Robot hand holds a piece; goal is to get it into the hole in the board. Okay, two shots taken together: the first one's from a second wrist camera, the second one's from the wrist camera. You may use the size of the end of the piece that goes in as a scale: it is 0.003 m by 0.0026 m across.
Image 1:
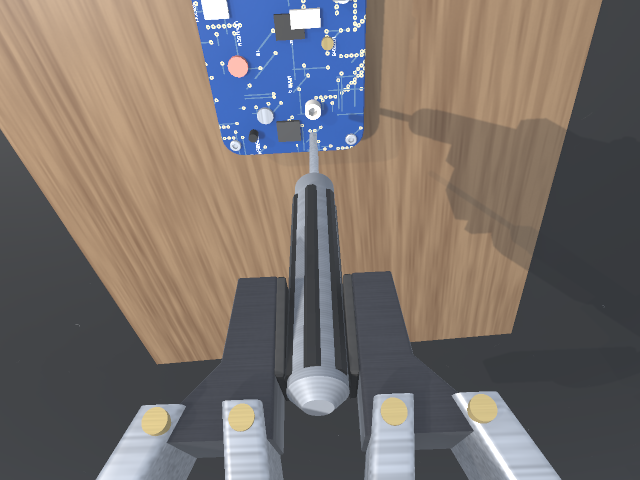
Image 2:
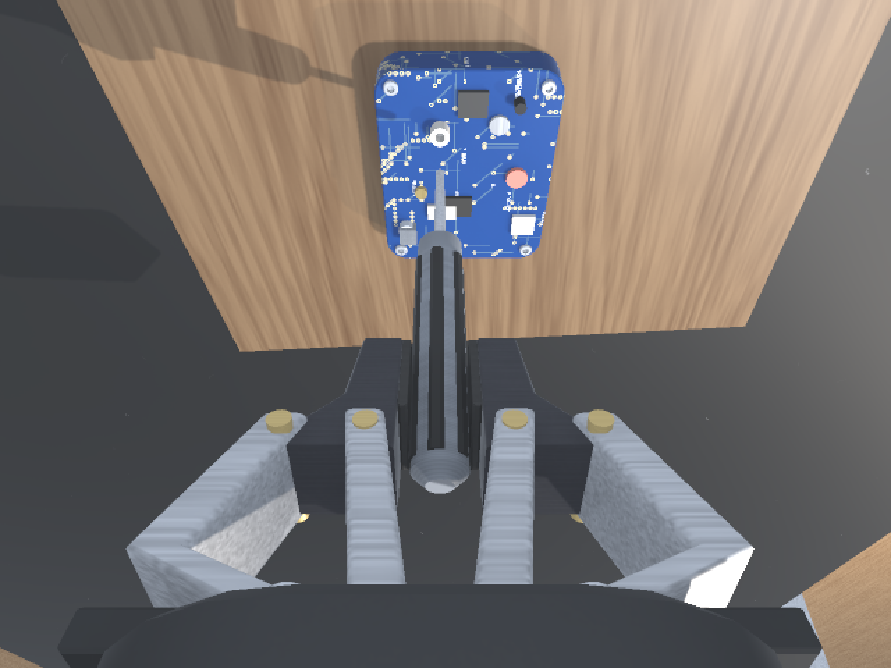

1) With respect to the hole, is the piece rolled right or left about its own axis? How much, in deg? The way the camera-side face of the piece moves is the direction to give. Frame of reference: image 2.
Can't tell exactly from this view: somewhere between 24° left and 9° right. A closer look or another angle would help.

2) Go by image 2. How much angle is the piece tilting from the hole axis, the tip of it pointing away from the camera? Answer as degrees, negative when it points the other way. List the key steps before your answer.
If it were straight, the piece would be seen about 34° from end-on
It's seen about 34° from end-on
Its back end leans 34 - 34 = 0°
Answer: 0

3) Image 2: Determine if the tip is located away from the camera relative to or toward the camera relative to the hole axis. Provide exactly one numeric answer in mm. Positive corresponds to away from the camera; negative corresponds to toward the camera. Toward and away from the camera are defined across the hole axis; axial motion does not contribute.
0.0
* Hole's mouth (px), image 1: [312, 112]
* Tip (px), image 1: [313, 135]
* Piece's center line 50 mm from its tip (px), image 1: [314, 220]
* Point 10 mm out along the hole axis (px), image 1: [313, 123]
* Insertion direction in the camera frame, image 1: [-0.01, -0.66, 0.75]
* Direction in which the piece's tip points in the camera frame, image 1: [-0.01, -0.66, 0.75]
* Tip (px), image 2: [439, 172]
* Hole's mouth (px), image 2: [440, 137]
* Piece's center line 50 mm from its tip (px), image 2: [439, 286]
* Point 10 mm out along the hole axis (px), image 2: [440, 155]
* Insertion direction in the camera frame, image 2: [0.00, -0.77, 0.64]
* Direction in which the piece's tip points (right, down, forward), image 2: [0.00, -0.76, 0.64]
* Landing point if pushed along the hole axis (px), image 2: [439, 137]
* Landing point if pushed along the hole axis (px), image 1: [313, 112]
